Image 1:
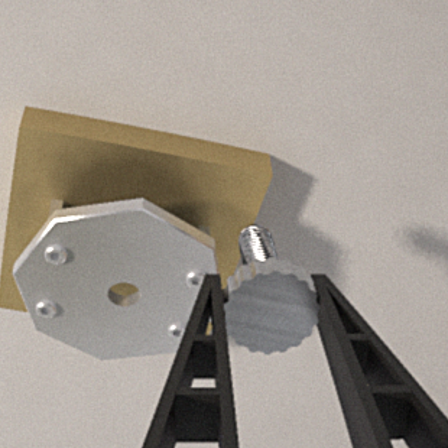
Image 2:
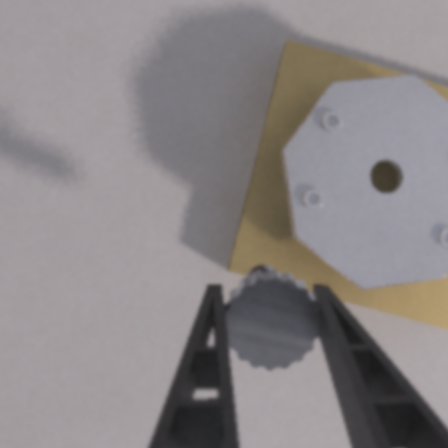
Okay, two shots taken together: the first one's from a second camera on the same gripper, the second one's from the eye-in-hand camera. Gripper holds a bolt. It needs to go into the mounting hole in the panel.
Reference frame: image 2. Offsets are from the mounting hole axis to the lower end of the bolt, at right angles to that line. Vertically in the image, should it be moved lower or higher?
Higher
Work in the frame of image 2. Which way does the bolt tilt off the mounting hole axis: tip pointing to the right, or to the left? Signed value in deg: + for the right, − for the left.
1
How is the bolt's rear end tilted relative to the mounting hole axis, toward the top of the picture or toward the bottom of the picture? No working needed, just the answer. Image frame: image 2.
down
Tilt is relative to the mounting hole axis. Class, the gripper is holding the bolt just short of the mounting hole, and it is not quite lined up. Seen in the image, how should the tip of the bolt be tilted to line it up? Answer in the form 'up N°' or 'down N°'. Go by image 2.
down 13°
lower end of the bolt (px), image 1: [255, 239]
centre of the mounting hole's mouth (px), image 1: [124, 294]
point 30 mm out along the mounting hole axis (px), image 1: [118, 385]
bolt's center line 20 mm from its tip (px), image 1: [265, 284]
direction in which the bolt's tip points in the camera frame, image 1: [-0.01, -0.54, 0.84]
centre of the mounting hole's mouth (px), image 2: [386, 176]
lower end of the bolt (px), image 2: [262, 280]
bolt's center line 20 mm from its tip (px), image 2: [268, 306]
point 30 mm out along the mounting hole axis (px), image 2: [420, 165]
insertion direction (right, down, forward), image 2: [0.02, -0.11, 0.99]
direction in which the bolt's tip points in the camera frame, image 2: [0.04, -0.33, 0.94]
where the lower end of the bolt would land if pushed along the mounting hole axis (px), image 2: [259, 278]
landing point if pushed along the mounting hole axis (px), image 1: [252, 217]
